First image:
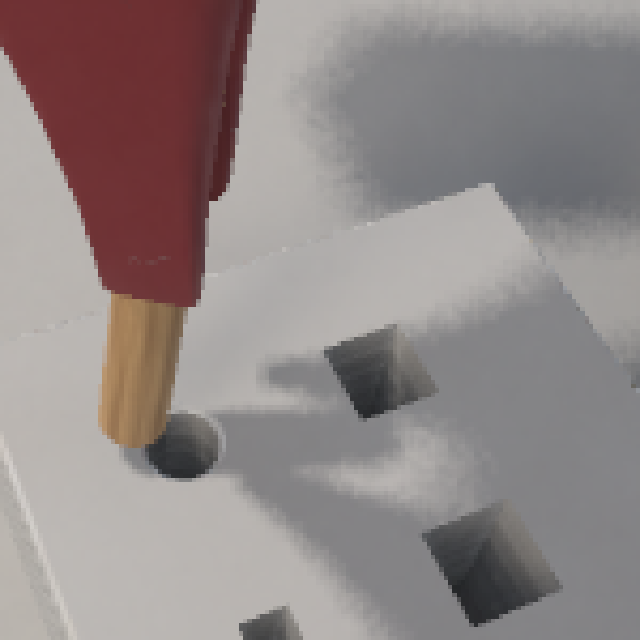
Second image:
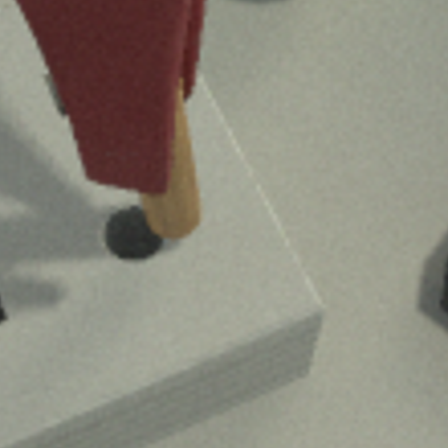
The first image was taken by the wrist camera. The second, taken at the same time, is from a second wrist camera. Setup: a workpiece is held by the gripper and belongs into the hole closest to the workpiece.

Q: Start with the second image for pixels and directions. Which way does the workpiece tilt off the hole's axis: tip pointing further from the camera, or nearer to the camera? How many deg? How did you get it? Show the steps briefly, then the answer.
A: If it were straight, the workpiece would be seen about 26° from end-on
It's seen about 21° from end-on
Its back end leans 26 - 21 = 5° nearer to the camera, so its tip points further from the camera
Final answer: Further, 5°
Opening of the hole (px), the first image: [183, 442]
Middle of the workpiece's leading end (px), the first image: [132, 417]
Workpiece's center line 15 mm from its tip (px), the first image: [147, 315]
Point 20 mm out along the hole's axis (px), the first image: [192, 329]
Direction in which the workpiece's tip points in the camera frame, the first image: [-0.11, 0.69, 0.72]
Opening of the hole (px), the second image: [133, 231]
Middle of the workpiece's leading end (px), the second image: [174, 212]
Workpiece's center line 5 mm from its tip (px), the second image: [170, 195]
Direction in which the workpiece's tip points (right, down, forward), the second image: [0.09, 0.44, 0.89]
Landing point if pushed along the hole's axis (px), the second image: [174, 230]
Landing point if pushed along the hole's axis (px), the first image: [132, 441]

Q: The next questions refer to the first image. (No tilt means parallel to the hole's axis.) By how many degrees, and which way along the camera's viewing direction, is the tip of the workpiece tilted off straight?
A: 6° toward the camera

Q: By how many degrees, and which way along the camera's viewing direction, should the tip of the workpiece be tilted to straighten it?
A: 6° away from the camera
